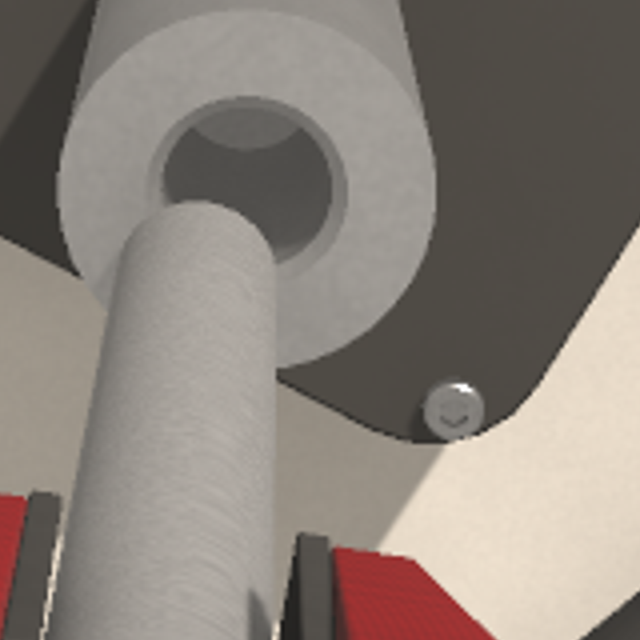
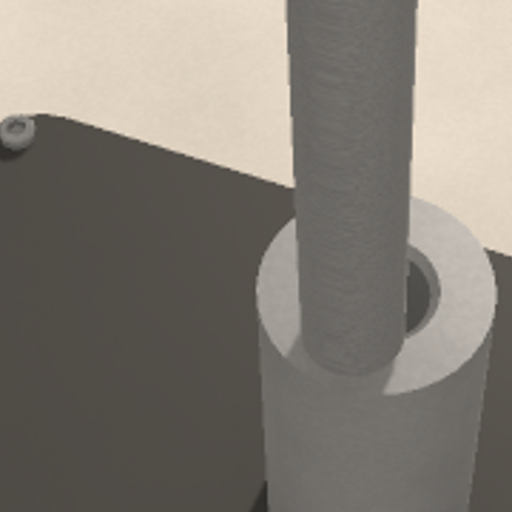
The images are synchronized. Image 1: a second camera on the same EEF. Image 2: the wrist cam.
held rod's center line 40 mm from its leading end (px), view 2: (351, 77)
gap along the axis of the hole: 1 mm
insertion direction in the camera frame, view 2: [0.00, 0.58, 0.81]

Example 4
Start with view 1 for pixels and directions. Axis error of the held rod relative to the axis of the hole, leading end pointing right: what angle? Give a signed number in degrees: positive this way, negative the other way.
1
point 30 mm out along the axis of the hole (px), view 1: (245, 356)
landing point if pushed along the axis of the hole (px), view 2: (352, 338)
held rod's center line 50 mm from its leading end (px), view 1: (162, 606)
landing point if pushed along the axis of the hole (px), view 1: (196, 272)

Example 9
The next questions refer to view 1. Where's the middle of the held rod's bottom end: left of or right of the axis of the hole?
left

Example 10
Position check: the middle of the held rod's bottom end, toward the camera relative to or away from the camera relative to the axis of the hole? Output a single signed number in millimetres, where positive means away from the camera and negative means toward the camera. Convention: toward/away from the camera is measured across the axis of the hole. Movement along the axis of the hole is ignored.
5

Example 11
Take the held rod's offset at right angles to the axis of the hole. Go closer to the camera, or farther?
Closer.
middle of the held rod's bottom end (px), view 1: (196, 279)
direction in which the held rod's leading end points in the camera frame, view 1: [0.07, -0.28, 0.96]
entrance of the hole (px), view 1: (246, 194)
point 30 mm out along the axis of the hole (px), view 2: (383, 110)
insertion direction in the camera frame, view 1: [0.06, -0.30, 0.95]
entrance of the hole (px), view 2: (376, 289)
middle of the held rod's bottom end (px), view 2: (352, 331)
